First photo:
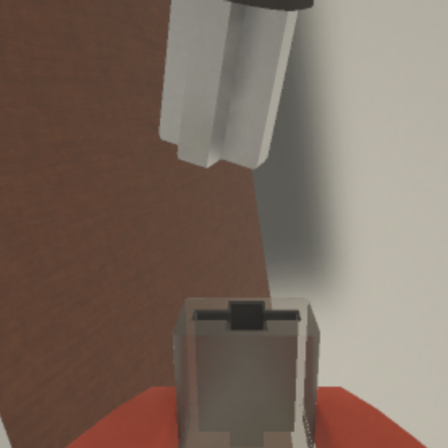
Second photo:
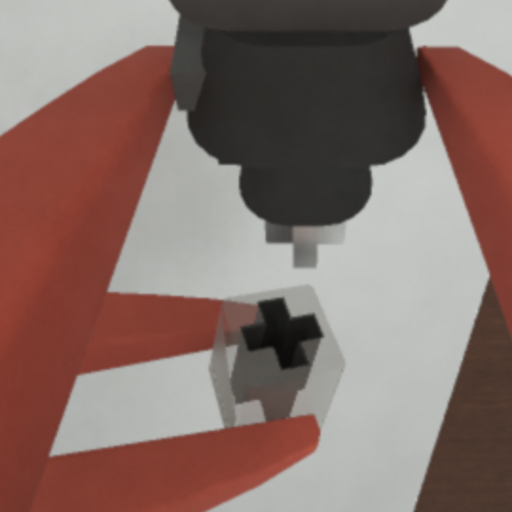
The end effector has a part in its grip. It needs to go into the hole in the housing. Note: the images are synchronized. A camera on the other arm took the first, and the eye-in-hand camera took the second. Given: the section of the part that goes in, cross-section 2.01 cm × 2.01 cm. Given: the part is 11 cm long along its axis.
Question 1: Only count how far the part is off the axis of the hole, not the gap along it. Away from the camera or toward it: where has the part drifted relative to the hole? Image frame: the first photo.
Away from it
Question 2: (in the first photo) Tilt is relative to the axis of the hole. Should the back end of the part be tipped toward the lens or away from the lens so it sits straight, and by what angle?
Away from the lens, 16°
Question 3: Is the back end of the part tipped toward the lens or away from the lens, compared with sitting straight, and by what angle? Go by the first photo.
Toward the lens, 16°
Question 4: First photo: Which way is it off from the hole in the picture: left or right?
Left
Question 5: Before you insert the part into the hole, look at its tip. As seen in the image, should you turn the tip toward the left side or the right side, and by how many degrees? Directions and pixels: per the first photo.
The right side, 11 degrees
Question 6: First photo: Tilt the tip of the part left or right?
Right
